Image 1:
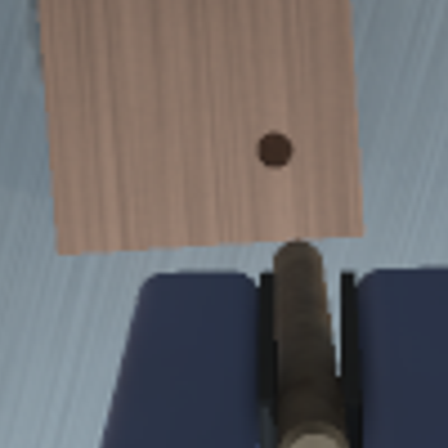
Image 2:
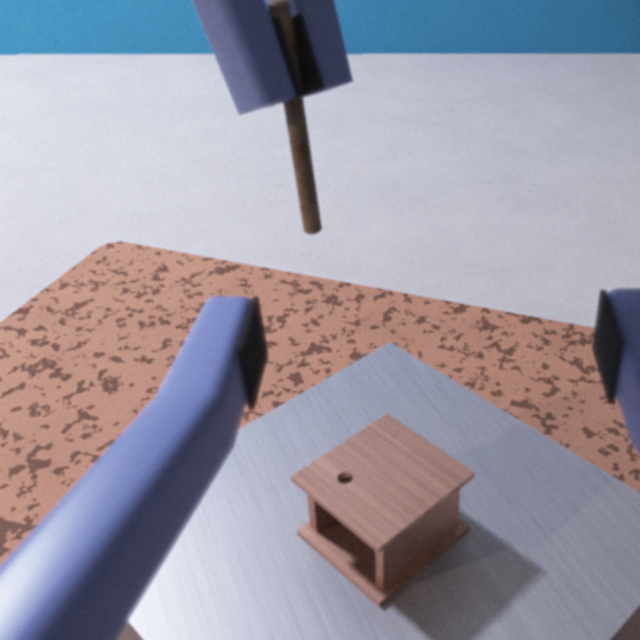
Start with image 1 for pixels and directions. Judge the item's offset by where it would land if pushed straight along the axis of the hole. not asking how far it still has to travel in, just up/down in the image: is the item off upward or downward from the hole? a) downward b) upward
a

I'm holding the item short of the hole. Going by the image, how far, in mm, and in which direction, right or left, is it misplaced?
3 mm, right

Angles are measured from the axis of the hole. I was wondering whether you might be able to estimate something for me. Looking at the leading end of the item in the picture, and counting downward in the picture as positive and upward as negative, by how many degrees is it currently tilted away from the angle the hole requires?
-6°

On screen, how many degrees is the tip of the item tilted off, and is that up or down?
6°, up
